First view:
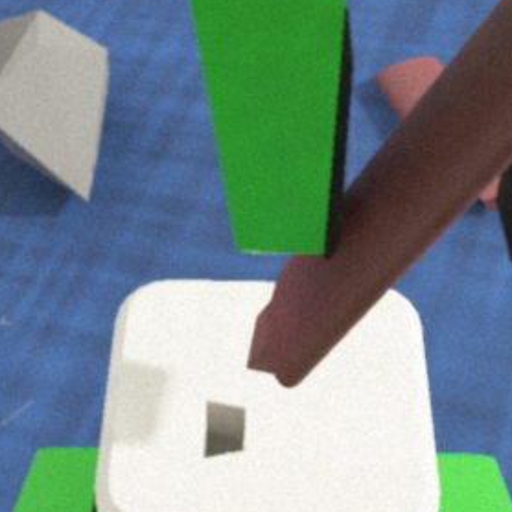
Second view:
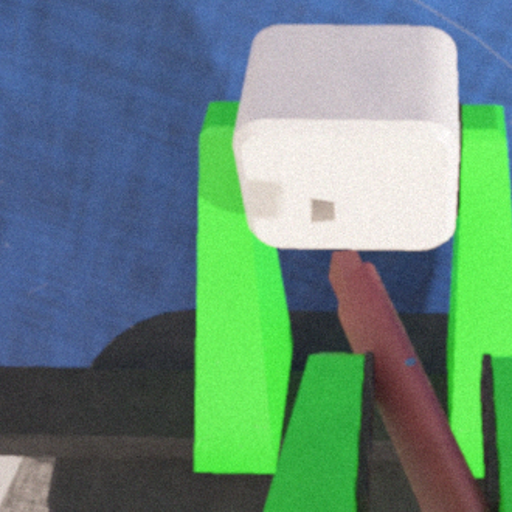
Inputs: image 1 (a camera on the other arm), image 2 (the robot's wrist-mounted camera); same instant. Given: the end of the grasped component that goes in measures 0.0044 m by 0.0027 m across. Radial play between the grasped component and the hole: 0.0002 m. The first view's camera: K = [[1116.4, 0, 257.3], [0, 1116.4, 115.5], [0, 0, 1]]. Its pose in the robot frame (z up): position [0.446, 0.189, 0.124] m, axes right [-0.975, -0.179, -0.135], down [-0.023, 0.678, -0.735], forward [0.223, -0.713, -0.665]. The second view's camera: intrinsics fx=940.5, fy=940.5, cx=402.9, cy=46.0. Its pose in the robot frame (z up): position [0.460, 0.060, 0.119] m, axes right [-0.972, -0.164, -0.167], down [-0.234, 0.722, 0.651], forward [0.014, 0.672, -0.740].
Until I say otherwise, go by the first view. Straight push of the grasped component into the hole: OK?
No. Swing the grasped component's tail end 25° left, pivoting on its tip. Twist it 9° counterclockwise, as seen from its tail end. Shift the grasped component 0.0030 m left and 0.0014 m to the near side. Then push it straight in.
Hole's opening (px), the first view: [224, 428]
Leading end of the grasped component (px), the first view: [266, 351]
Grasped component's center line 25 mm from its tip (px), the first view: [466, 122]
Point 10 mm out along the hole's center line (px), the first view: [222, 348]
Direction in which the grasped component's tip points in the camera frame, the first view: [-0.43, 0.63, 0.65]
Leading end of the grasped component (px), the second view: [342, 261]
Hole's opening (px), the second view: [321, 211]
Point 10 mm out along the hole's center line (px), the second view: [313, 287]
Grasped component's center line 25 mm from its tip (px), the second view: [442, 482]
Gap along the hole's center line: 0.0076 m
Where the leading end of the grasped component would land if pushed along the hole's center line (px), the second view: [346, 203]
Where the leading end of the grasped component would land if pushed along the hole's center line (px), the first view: [264, 411]
